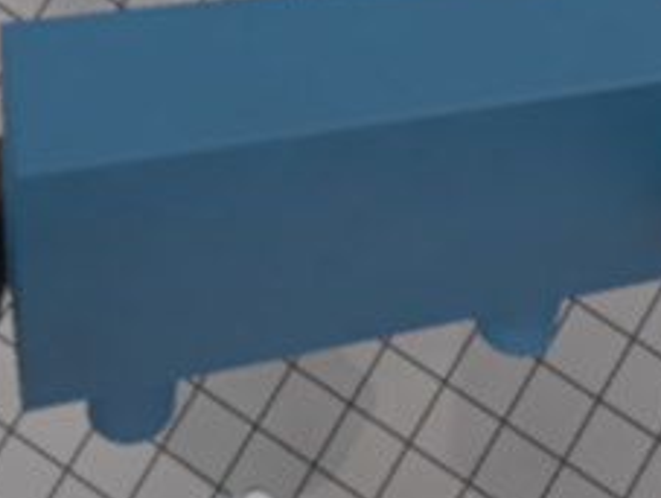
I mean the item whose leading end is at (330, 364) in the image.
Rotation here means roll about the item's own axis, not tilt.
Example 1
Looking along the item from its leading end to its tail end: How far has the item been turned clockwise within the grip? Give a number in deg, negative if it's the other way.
+19

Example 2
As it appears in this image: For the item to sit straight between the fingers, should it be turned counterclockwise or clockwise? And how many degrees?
Clockwise, 19 degrees

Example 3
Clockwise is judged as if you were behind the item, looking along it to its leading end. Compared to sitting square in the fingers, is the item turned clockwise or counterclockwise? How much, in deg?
Counterclockwise, 19 degrees
